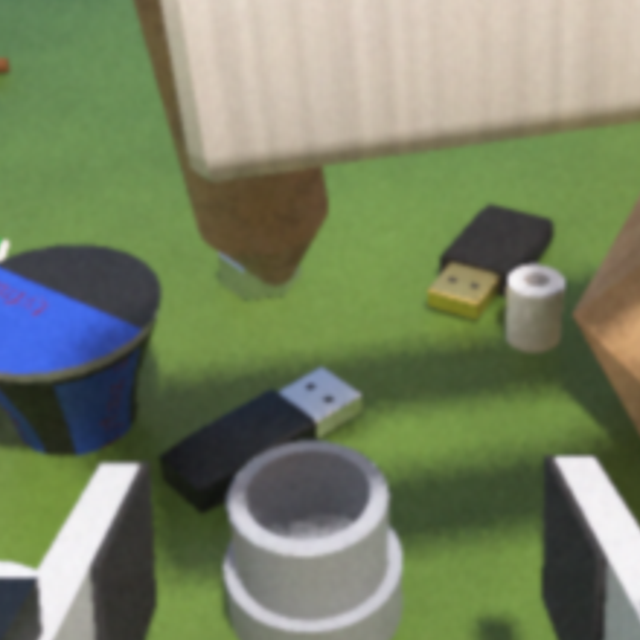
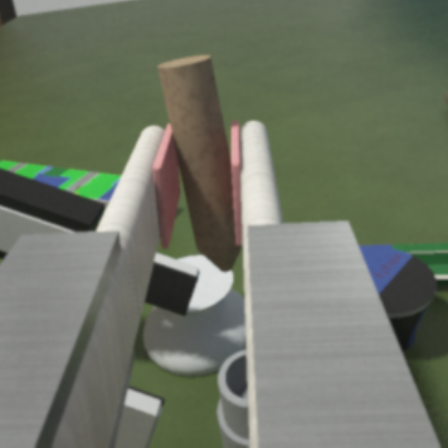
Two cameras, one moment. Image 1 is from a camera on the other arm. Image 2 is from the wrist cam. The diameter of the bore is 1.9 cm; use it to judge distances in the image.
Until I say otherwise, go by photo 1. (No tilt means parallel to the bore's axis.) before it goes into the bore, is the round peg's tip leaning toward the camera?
no
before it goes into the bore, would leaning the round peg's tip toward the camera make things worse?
no
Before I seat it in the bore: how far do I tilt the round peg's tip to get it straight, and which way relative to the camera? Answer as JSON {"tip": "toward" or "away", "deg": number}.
{"tip": "toward", "deg": 3.9}
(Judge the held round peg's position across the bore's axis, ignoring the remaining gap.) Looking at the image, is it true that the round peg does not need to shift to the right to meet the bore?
No
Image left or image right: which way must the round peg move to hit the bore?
Image right
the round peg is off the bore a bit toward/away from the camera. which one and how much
toward, 4 mm
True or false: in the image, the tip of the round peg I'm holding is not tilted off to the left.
True
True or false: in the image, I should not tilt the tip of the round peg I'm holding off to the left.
False
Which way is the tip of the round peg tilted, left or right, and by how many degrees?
Right, 6.3 degrees
